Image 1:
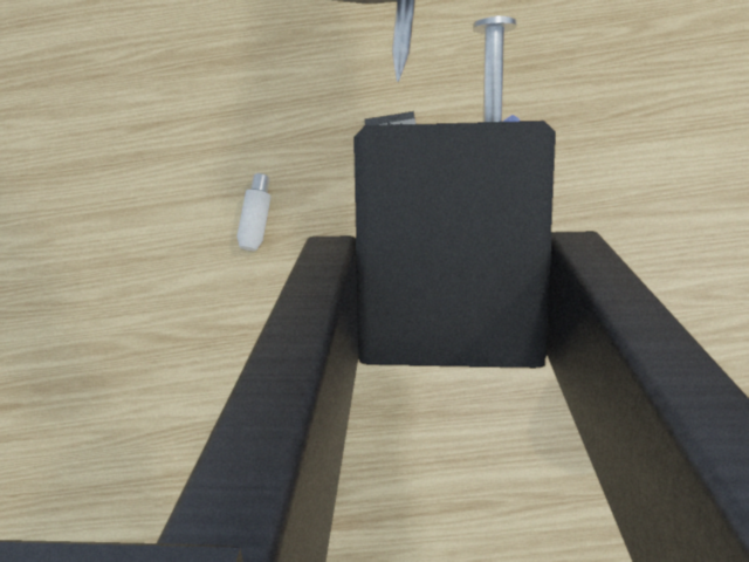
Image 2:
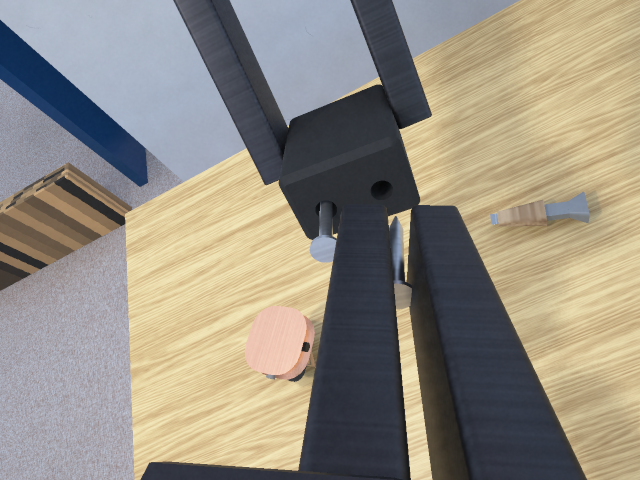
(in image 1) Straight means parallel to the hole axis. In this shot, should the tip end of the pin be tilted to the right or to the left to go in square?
It should be tilted to the right.
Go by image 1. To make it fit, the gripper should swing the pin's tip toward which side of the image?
Right
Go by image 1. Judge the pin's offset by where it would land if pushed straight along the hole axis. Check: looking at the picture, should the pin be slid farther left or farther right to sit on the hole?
Farther right
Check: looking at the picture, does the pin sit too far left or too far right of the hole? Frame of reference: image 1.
Too far left
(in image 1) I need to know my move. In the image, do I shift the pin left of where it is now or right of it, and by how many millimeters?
Right of it, 2 mm
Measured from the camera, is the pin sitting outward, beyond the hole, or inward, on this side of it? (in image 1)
Outward
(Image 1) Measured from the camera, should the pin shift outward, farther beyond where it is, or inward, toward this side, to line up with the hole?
Inward
